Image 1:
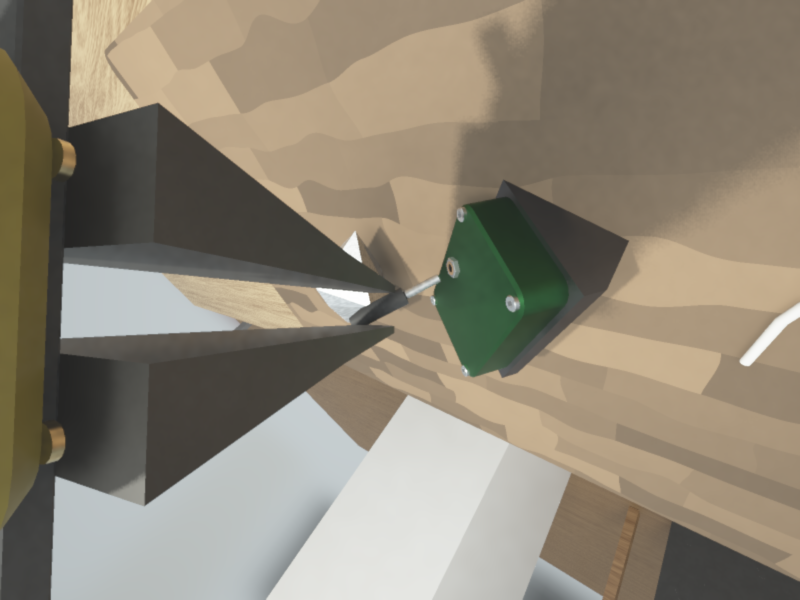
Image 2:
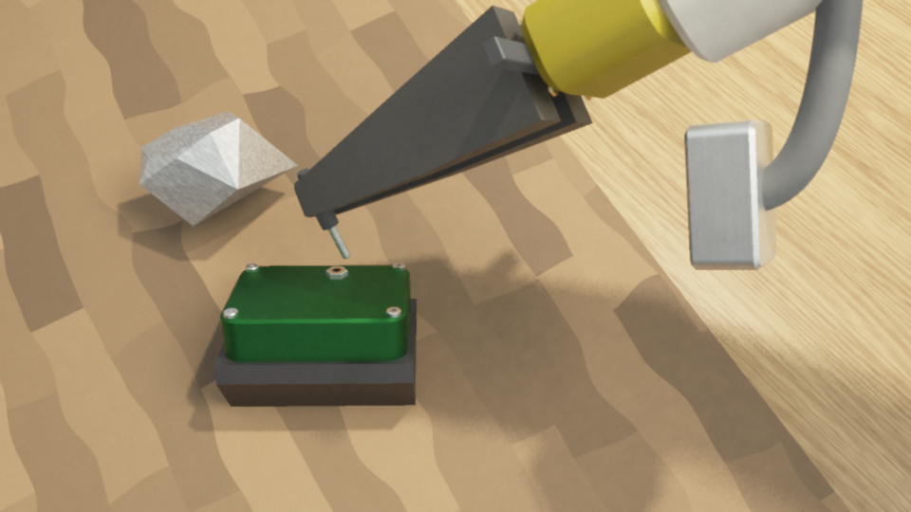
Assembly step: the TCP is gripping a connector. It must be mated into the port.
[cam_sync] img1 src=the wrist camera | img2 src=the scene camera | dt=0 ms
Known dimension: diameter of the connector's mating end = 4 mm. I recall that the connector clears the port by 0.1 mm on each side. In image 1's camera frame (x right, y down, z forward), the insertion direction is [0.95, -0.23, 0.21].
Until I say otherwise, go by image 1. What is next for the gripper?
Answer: Tilt the connector's tail end 14° up in the image and 17° closer to the camera, pivoting on its leading end. Shift the connector 3.1 mm up in the image and 9.4 mm farther from the camera. Then push it straight in.
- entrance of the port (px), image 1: (450, 268)
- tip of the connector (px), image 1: (439, 277)
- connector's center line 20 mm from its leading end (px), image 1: (401, 297)
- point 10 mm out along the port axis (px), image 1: (431, 272)
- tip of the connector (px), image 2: (347, 257)
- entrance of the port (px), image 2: (336, 270)
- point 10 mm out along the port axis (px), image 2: (335, 250)
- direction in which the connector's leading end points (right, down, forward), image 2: [0.37, 0.82, 0.44]
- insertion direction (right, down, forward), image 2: [0.00, 0.91, 0.41]
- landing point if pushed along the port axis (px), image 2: (348, 277)
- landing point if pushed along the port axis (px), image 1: (459, 272)

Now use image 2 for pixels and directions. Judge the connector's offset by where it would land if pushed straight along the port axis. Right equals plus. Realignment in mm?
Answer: -5.3 mm

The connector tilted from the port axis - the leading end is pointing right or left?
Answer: right

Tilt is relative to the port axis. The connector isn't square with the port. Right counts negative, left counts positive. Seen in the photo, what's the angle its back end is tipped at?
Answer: 22°
